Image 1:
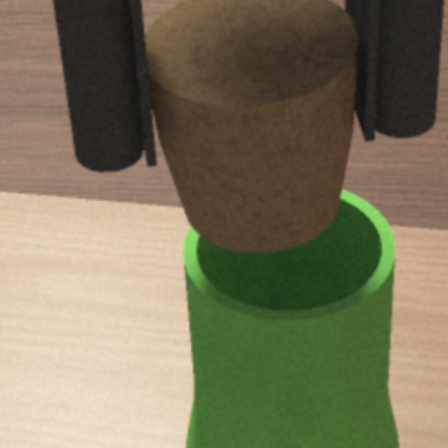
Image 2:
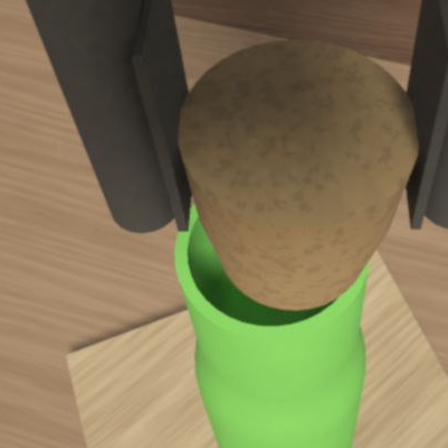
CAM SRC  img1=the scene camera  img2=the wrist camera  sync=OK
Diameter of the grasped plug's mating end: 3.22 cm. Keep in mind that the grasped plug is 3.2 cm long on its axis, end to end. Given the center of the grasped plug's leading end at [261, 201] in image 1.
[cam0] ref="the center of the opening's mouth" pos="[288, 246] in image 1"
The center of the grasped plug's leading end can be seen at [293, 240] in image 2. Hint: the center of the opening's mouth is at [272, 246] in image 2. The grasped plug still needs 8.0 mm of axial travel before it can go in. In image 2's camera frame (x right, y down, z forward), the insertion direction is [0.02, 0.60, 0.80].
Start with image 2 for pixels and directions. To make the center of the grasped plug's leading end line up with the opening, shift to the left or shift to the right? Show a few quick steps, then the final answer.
Lower end at [293, 240], opening at [272, 246]
Gap along the axis ≈ 8.0 mm
Pushed straight in, it lands at [293, 262]
Its miss has a component of 20.5 px to the right
Scale that way ≈ 5.31 px/mm
Offset = 20.5 / 5.31 = 3.9 mm
So: Left

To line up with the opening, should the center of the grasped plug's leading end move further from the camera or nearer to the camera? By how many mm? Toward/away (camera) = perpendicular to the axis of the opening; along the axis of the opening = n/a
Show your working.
Image 2: lower end at [293, 240], opening at [272, 246]
Image 1: lower end at [261, 201], opening at [288, 246]
Let g be the gap along the axis, d the offset away from image 2's camera, and s the offset to the right in image 2
s ≈ 3.9 mm
In image 2 it looks 0.8 mm out along the axis: 0.5 g + 0.86 d - 0.02 s = 0.8
In image 1 it looks 7.9 mm out along the axis: 0.75 g - 0.64 d - 0.13 s = 7.9
Solving: g = 8.1 mm, d = -3.7 mm
So: 3.7 mm further

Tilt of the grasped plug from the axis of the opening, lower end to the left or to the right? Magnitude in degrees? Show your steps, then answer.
Lower end at [293, 240]
30 mm back along its center line: [298, 134]
If it were straight, that would be at [290, 133]
The difference has a component of 7.7 px to the right
At about 6.95 px/mm, that's 7.7 / 6.95 = 1.1 mm
Its rear end leans asin(1.1 / 30) = 2° that way, so its lower end points to the left
So: 2 deg left
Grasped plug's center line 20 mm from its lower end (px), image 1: [254, 106]
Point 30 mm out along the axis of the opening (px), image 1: [286, 105]
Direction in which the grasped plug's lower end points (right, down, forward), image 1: [0.07, 0.71, 0.70]
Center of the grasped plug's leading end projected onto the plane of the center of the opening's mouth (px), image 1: [263, 236]

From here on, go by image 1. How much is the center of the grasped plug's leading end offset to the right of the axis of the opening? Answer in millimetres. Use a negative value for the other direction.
-4.5

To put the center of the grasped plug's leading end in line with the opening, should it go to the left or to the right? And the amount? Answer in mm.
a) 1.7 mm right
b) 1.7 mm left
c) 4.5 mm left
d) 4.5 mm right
d
